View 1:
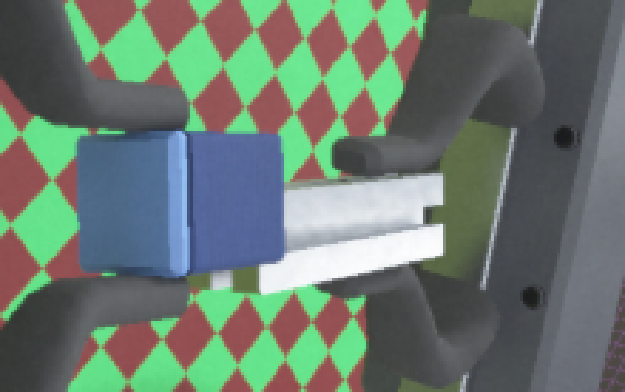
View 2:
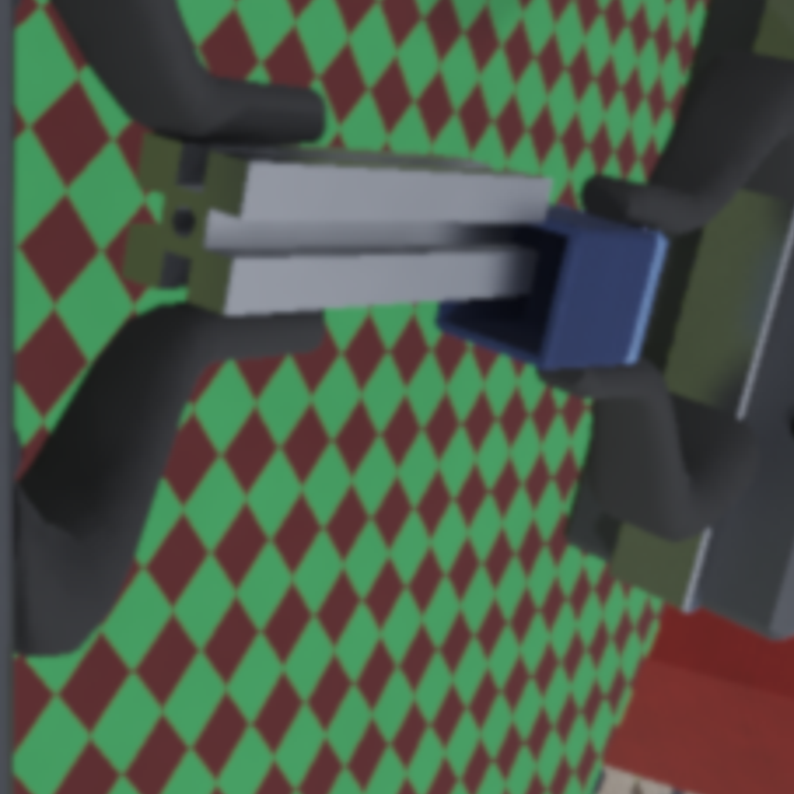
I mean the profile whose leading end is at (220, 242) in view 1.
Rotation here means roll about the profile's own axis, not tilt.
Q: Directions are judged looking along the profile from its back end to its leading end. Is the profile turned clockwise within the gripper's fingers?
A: yes
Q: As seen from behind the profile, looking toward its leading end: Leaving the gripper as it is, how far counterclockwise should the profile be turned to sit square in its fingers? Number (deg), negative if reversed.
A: 13
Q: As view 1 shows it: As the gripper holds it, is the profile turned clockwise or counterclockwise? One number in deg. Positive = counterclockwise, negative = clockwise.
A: 13
